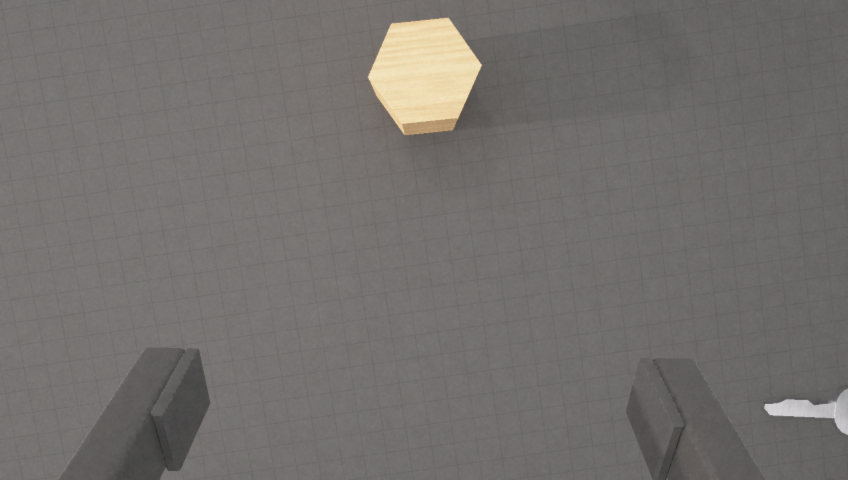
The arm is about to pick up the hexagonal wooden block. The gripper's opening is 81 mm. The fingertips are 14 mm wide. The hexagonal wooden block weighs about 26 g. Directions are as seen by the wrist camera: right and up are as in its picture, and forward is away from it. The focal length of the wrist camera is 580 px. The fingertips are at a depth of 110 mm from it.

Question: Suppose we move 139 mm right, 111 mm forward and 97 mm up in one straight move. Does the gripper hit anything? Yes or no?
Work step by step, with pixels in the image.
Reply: Path of the gripper's tip: [418, 379] to [785, 56]
Height above the table: 146 mm to 29 mm
Nothing is in the way.
Answer: No

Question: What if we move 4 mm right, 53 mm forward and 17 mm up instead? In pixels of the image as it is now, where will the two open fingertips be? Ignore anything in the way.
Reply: [289, 272] and [578, 278]

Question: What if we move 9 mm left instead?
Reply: [157, 375] and [583, 384]

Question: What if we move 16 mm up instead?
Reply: [206, 289] and [631, 298]

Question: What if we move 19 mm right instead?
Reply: [305, 375] and [731, 384]
